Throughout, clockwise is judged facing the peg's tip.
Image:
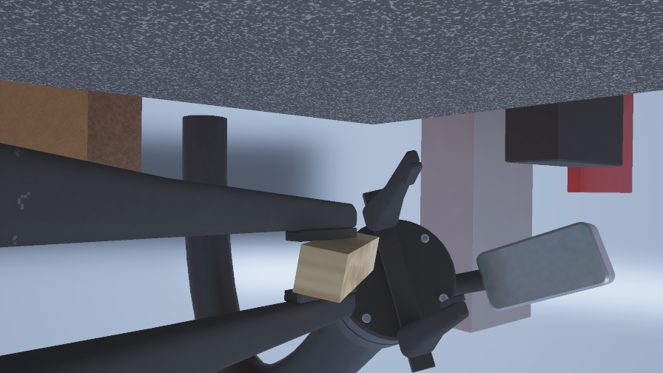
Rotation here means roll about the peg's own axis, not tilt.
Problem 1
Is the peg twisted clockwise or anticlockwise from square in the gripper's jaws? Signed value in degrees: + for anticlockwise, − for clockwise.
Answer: 9.3
